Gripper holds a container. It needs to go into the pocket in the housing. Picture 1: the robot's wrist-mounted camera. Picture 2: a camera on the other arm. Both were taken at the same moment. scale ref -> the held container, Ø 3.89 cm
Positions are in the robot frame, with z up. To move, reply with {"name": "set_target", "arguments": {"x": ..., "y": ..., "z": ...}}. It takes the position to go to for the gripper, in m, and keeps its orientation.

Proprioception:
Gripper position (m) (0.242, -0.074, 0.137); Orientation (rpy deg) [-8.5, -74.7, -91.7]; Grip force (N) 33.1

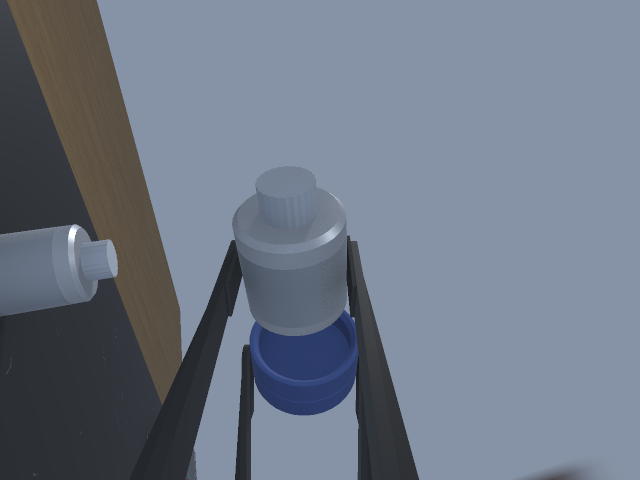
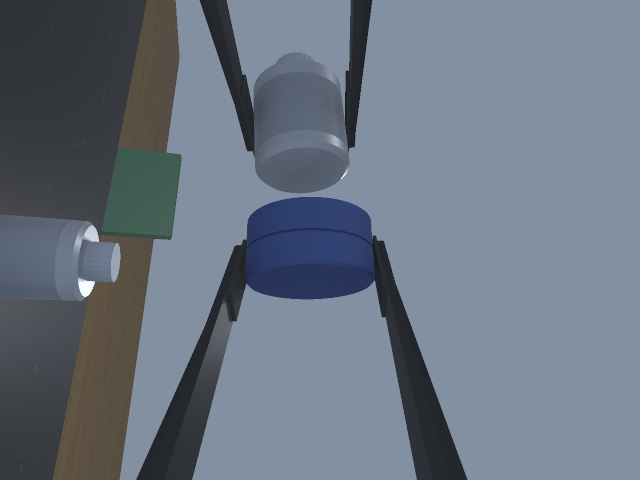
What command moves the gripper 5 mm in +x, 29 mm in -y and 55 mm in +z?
{"name": "set_target", "arguments": {"x": 0.247, "y": -0.103, "z": 0.192}}
